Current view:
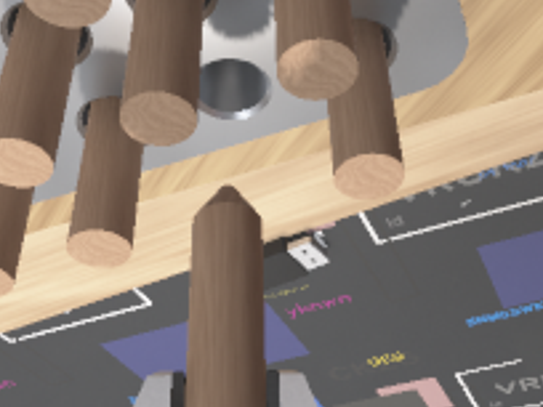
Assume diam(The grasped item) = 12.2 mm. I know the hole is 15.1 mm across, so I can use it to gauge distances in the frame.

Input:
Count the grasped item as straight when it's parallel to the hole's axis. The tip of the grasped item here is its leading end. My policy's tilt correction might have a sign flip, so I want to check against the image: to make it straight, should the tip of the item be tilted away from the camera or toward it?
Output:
The tip should be tilted away from the camera.
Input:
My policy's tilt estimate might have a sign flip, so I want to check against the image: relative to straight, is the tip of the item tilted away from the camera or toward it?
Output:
The tip is tilted toward the camera.
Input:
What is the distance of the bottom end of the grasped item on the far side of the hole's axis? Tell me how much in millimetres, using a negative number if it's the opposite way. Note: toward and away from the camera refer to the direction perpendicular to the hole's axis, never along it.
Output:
-2.7
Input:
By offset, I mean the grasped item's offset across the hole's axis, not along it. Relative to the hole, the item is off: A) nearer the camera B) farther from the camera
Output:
A
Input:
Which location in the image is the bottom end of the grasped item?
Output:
[227, 189]
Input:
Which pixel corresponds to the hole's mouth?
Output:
[230, 90]
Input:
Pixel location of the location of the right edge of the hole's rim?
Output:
[267, 91]
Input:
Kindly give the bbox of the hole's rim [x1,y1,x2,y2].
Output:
[193, 62, 267, 116]
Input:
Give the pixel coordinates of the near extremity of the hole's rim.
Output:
[231, 62]
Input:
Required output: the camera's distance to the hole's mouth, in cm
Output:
17.2 cm
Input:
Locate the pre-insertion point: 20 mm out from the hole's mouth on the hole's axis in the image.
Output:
[229, 163]
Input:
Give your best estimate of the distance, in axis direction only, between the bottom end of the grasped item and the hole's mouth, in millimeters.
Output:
28.9 mm
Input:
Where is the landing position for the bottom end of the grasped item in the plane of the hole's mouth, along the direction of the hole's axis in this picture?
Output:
[230, 80]
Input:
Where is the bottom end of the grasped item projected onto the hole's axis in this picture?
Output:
[228, 199]
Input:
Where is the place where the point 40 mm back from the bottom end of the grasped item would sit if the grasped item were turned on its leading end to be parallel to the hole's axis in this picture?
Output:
[223, 396]
